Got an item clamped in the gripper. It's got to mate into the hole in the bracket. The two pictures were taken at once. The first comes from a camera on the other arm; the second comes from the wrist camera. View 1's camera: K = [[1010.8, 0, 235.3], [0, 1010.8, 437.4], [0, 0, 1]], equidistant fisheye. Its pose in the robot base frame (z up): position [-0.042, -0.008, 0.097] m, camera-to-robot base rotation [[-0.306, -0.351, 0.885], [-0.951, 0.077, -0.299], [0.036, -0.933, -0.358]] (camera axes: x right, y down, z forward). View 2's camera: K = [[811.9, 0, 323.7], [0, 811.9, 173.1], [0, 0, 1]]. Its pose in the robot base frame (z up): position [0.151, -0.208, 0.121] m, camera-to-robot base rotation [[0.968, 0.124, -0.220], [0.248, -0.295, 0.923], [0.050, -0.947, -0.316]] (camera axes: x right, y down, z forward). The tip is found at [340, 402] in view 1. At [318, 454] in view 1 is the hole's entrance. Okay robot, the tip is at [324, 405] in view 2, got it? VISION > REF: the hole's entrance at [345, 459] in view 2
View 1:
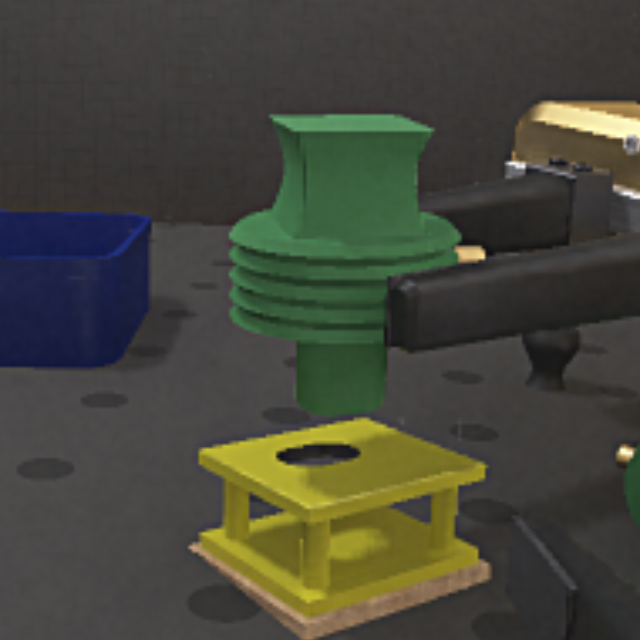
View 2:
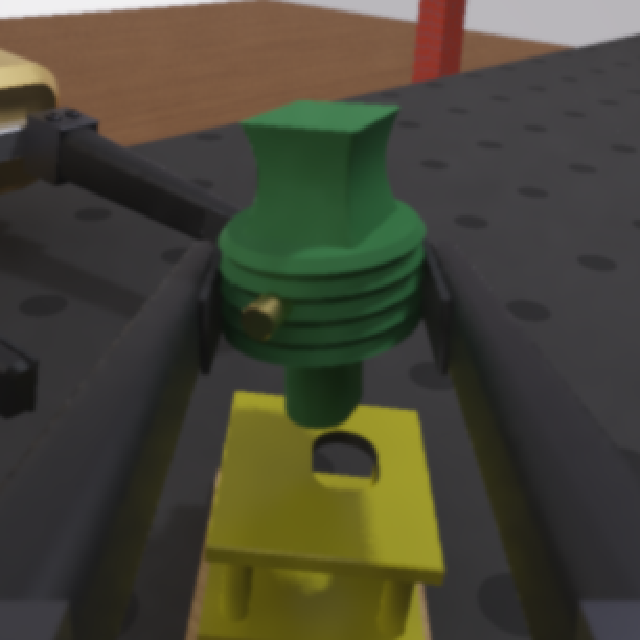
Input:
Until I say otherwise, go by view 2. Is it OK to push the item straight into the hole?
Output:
Not yet. Tilt the item's back end 7.5° to the right and 3.7° toward the viewer, pivoting on its tip. Turn it 21.4° anticlockwise, as seen from its back end. Shift the item 5 mm to the right and 1 mm away from the viewer. Then push it straight in.

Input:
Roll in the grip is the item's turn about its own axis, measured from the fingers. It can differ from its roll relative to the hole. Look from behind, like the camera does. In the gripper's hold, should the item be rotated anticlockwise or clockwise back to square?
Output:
It should be rotated anticlockwise by 21.4 degrees.

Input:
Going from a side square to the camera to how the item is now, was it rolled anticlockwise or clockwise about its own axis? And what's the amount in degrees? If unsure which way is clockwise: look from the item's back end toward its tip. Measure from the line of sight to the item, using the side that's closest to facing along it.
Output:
clockwise, 21.4°
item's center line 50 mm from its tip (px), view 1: [349, 140]
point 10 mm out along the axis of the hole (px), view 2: [352, 414]
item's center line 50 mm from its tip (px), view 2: [324, 133]
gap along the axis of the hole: 12 mm
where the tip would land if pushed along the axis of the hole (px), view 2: [316, 459]
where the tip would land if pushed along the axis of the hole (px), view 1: [338, 460]
